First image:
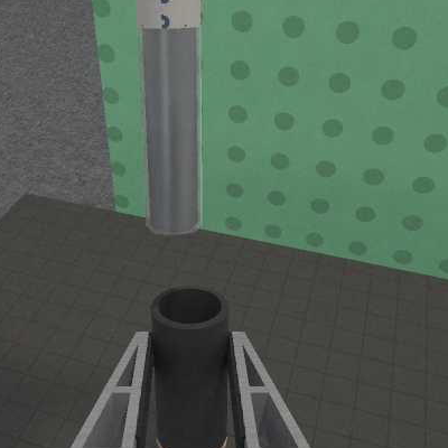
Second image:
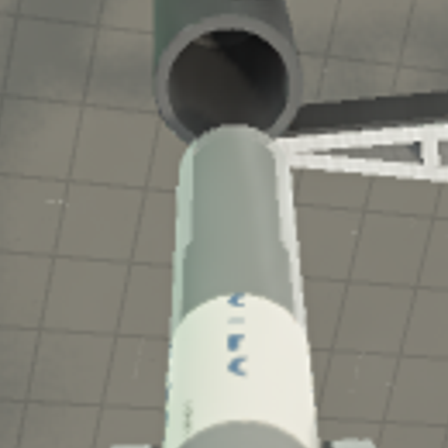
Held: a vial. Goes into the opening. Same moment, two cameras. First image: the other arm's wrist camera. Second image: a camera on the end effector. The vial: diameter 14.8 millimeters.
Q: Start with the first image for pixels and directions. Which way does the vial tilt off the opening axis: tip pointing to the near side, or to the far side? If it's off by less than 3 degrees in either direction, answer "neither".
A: neither
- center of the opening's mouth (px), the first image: (189, 305)
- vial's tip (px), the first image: (174, 226)
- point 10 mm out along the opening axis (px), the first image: (189, 274)
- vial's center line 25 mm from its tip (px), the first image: (171, 134)
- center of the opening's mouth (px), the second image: (228, 86)
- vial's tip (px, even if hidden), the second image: (234, 174)
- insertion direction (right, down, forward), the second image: [-0.05, -0.33, 0.94]
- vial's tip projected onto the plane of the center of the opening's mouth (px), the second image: (227, 111)
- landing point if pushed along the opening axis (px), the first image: (176, 304)
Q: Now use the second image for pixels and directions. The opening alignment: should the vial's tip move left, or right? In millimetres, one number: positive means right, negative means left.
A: +0.6
